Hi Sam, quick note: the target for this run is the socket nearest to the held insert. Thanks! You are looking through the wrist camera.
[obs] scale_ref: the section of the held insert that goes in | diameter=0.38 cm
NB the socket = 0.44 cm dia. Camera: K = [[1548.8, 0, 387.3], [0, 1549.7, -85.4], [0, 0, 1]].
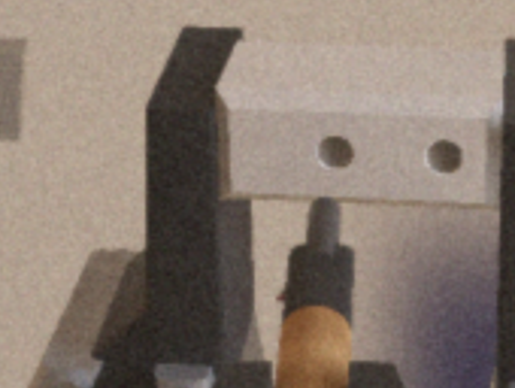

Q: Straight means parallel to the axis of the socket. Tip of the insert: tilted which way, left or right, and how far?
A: 5.4° to the left
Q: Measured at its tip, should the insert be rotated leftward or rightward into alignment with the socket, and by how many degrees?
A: Rightward, 5.4°
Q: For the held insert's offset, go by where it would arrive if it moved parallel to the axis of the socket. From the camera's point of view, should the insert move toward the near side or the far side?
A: Toward the near side.
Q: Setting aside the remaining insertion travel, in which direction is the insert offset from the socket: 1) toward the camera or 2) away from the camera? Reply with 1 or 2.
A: 2
